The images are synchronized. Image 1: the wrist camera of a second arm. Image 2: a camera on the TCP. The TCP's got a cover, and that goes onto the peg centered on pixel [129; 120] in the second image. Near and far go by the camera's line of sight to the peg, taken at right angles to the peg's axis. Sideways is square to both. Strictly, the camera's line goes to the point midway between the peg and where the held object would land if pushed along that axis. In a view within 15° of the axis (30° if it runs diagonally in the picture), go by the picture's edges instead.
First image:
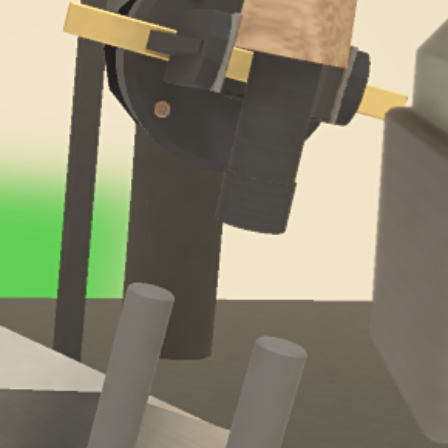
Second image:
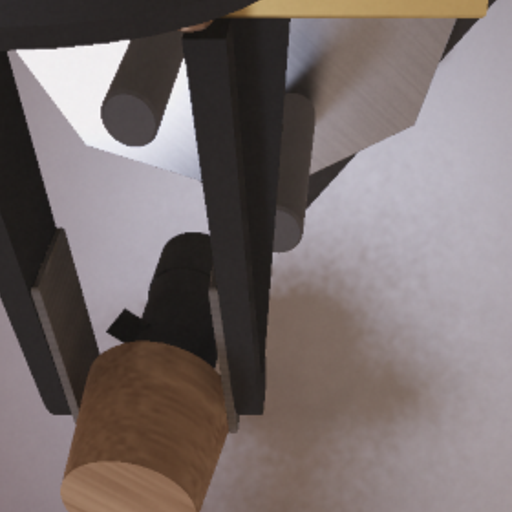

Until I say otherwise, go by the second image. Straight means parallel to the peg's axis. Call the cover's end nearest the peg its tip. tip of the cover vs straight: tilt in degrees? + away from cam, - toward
-2°
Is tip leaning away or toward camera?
toward
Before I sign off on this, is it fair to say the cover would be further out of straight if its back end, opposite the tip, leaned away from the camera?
Yes
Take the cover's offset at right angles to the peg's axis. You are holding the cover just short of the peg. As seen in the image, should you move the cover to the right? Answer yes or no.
No
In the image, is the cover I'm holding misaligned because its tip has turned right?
Yes
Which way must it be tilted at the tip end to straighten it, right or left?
left
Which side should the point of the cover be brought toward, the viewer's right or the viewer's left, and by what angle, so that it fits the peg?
The viewer's left, 2°
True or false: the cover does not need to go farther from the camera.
True
